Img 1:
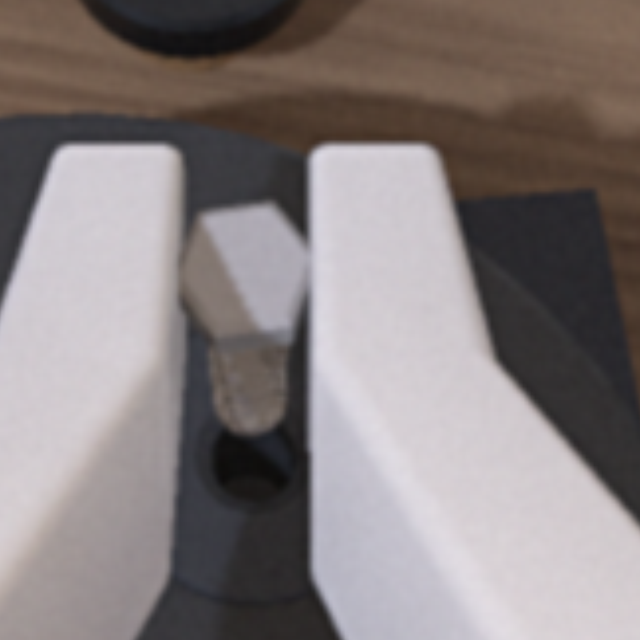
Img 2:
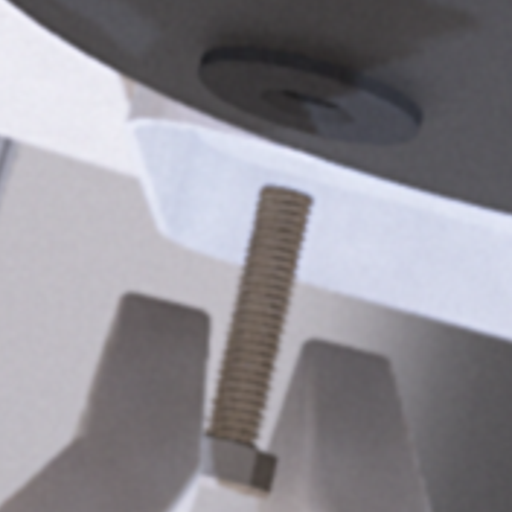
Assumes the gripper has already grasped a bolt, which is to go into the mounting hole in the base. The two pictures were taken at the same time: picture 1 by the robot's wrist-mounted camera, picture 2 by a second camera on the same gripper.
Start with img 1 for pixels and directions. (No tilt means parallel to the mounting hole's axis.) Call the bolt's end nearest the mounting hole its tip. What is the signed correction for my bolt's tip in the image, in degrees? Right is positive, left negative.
-2°
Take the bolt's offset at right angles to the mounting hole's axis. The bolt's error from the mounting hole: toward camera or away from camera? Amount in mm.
Away from camera, 1.4 mm.
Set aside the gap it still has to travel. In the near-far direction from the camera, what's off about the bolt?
It's too far from the camera.
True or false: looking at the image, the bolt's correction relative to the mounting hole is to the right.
True
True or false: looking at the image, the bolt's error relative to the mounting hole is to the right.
False
